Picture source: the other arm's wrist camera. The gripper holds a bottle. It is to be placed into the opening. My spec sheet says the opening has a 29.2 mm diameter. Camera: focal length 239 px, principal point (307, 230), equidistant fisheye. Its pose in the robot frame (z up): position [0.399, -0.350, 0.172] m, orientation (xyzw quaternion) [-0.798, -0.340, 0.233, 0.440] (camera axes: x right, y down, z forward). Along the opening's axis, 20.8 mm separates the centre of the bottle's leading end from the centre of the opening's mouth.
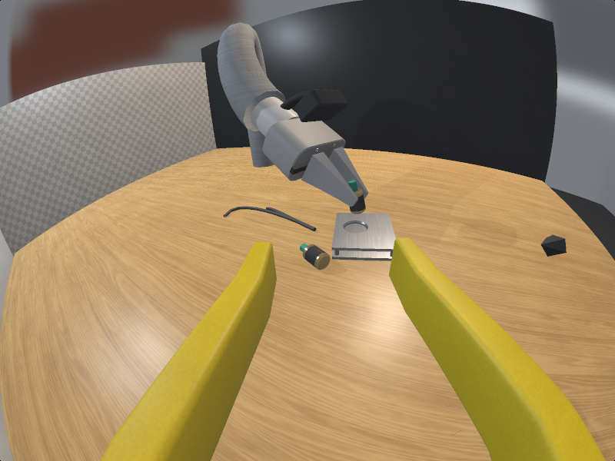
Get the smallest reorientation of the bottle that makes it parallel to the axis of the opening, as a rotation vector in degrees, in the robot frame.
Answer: [-7, 10, 0]
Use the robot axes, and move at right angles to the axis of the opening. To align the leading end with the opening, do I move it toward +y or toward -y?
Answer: -y
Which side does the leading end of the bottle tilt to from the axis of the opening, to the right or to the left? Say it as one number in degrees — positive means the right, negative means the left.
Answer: 12
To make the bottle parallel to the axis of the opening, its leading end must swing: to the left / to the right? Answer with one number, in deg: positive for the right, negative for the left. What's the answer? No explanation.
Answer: -12
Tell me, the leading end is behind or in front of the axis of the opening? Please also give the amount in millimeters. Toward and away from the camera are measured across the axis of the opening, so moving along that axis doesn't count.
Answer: Hard to tell from this view: somewhere between 3.0 mm in front and 9.0 mm behind. I'd look again from closer, or from another side.
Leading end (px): (358, 211)
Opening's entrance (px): (355, 226)
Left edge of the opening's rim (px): (344, 226)
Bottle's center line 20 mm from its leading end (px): (355, 196)
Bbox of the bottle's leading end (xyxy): [352, 208, 364, 214]
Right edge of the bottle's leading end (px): (364, 210)
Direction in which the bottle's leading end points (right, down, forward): [0.27, 0.85, 0.44]
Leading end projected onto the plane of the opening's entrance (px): (357, 225)
